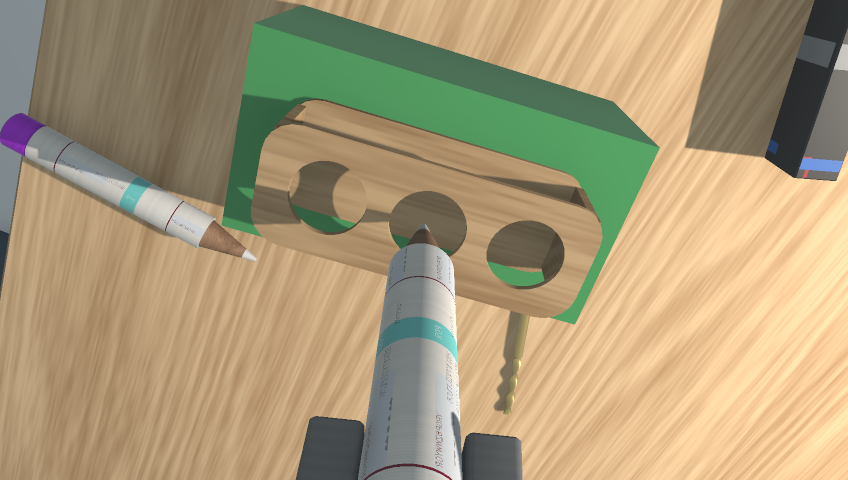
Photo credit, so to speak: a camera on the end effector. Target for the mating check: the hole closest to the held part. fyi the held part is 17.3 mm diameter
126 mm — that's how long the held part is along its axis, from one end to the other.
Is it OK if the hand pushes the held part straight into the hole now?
Yes. It's lined up and straight, so slide it straight in.
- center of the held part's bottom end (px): (423, 226)
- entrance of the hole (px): (427, 227)
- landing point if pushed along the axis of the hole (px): (424, 221)
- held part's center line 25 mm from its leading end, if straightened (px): (418, 264)
